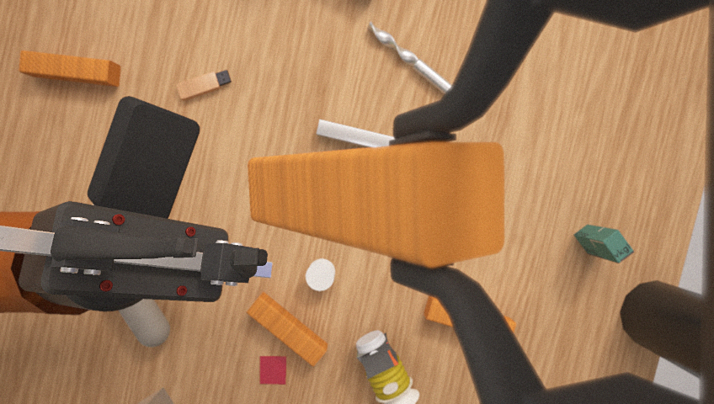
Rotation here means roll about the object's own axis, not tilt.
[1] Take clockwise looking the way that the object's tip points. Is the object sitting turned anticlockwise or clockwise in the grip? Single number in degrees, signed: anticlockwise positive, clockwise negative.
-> 5
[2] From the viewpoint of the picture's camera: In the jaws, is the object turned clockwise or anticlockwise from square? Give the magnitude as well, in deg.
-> anticlockwise, 5 degrees
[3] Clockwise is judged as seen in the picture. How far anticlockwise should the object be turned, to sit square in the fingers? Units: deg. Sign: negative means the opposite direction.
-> -5
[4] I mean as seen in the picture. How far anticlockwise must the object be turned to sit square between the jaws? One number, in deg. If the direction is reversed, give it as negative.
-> -5
